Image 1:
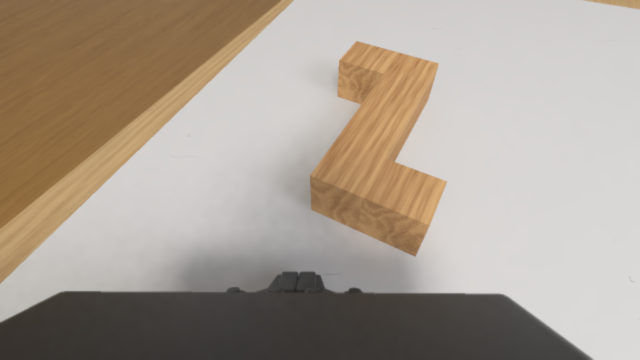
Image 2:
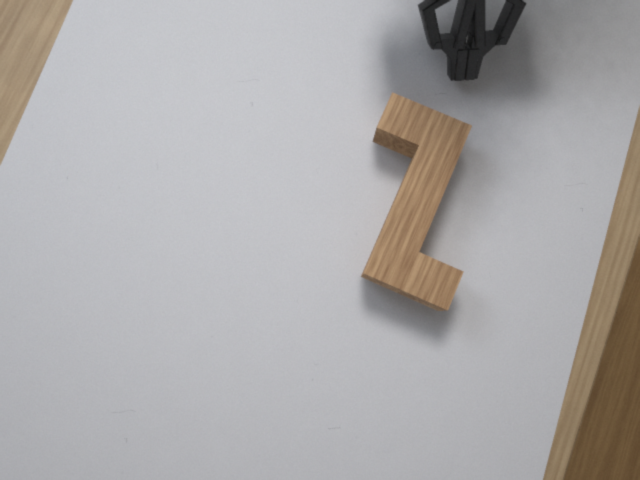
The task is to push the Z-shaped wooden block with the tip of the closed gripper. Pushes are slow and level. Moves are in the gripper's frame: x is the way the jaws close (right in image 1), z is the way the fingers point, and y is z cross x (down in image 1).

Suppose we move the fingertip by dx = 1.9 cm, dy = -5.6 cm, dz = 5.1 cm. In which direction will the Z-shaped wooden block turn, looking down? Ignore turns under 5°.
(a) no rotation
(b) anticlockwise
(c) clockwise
c

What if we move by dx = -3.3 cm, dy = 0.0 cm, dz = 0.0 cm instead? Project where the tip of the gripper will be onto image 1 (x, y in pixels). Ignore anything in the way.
(224, 287)

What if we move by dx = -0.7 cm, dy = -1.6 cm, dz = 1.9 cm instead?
(287, 241)

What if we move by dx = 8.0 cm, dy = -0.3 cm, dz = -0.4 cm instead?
(486, 285)
